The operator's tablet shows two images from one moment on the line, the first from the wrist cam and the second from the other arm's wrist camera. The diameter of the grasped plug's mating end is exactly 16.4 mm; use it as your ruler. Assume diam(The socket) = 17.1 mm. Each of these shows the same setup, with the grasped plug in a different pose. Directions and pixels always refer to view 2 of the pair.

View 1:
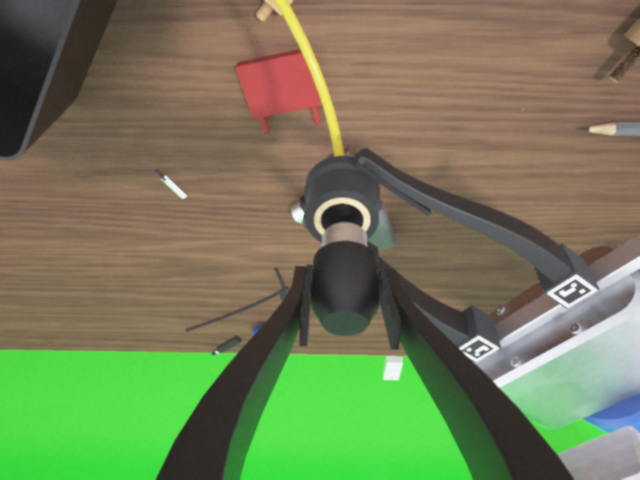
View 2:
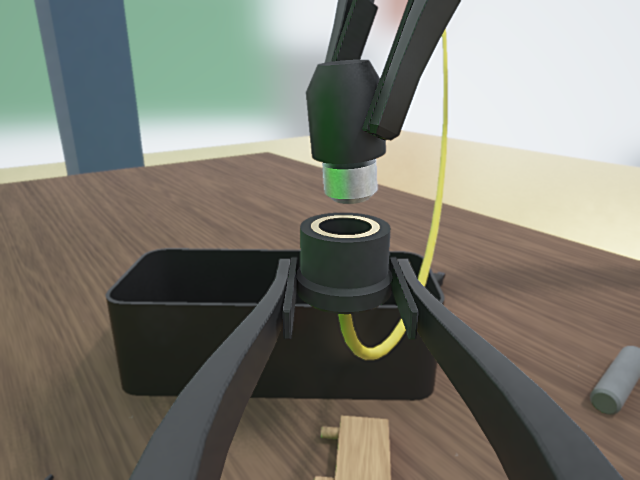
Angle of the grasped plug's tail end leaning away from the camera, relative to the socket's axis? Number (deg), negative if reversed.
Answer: -4
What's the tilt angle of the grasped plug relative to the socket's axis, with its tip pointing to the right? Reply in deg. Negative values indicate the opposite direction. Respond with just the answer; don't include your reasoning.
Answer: 5
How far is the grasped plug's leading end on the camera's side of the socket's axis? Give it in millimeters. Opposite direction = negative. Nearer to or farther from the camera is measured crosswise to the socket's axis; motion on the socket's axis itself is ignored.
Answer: -0.3
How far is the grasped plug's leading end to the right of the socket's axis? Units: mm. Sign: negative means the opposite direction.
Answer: 1.7
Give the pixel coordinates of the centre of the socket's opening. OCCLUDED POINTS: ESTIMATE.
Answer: [345, 226]
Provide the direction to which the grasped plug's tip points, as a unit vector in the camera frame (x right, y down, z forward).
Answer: [0.08, 0.91, 0.42]
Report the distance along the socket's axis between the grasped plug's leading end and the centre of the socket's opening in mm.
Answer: 9.3 mm

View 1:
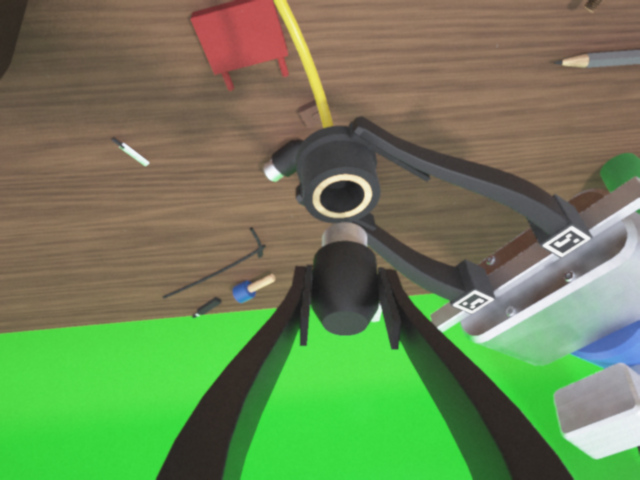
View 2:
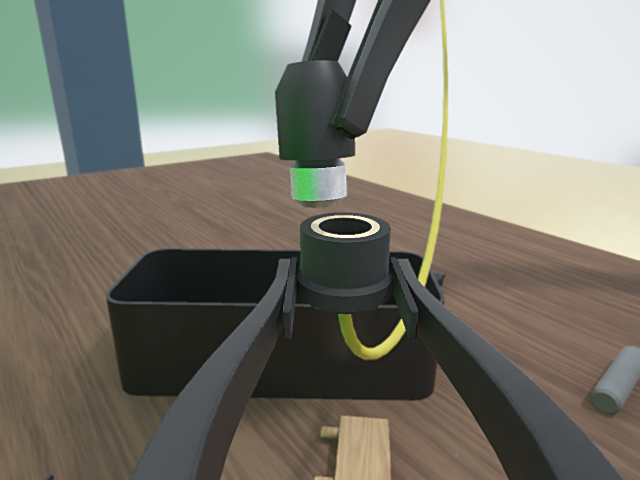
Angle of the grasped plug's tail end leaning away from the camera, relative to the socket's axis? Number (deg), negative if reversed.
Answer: 7
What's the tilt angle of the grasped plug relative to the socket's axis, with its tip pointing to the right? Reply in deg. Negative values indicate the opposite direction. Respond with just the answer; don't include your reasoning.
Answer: 3
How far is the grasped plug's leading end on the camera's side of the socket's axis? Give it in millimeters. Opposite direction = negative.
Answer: 6.2
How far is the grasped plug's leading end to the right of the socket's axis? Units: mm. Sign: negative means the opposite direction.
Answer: -8.0
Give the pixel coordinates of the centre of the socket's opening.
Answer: [345, 226]
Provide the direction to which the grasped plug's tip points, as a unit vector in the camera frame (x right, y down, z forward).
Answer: [0.05, 0.97, 0.25]
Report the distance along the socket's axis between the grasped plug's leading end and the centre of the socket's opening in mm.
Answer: 9.0 mm
